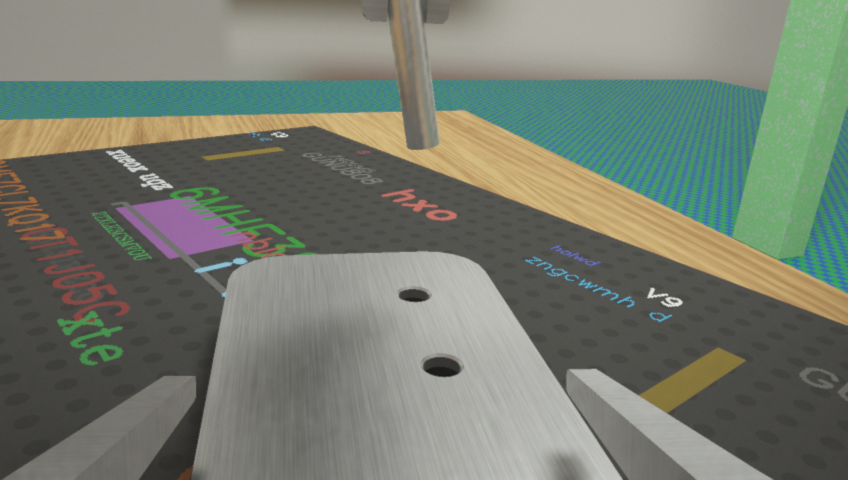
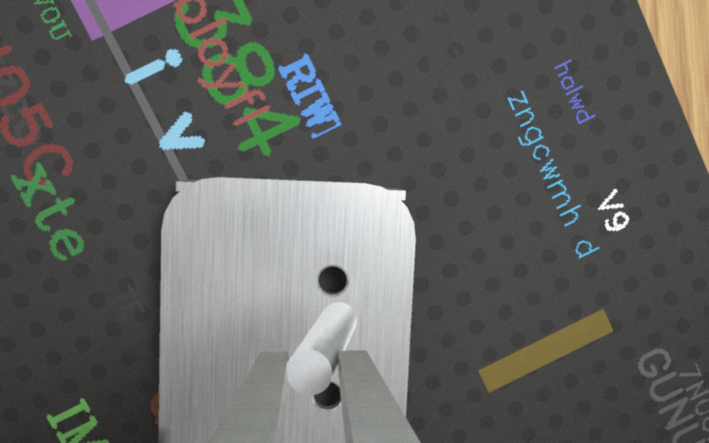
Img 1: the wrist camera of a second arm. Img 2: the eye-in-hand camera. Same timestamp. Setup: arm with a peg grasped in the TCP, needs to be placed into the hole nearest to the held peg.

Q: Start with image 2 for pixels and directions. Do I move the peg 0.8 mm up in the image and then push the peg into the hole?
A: Not yet. Swing the peg's tail end 11 deg right, pivoting on its tip. Then make that move, and guide it straight in.
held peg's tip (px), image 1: [423, 145]
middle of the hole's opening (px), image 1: [414, 294]
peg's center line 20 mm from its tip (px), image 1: [413, 70]
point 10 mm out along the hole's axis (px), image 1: [415, 263]
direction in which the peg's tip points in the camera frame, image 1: [0.13, 0.90, 0.41]
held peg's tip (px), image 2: [339, 319]
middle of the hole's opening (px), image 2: [332, 280]
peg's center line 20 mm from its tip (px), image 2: [326, 342]
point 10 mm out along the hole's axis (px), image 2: [333, 287]
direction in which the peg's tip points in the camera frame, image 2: [0.12, -0.10, 0.99]
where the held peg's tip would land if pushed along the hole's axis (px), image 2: [333, 283]
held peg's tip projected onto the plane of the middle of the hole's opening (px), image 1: [415, 295]
